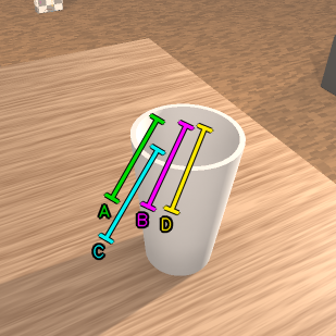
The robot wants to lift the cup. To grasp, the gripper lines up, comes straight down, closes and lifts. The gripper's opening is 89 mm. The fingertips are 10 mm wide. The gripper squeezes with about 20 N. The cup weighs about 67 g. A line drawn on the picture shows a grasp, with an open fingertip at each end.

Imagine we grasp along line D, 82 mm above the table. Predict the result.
It's held firmly, and lifts cleanly.
